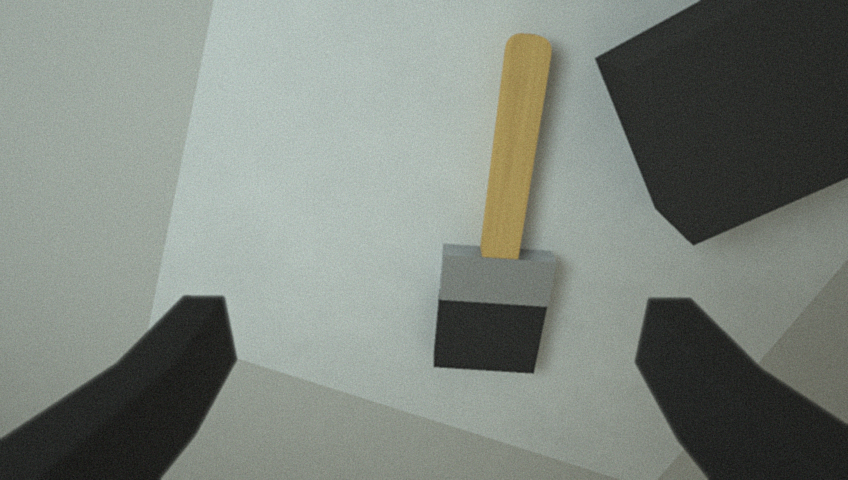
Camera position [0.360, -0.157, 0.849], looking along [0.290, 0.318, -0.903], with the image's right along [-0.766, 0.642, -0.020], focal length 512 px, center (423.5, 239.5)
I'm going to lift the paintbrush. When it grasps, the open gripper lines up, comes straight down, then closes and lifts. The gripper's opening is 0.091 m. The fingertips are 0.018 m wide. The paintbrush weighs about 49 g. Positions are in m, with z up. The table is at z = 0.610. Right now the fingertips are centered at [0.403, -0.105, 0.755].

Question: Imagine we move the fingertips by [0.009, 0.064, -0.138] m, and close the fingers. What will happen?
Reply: It's held firmly, and lifts cleanly.
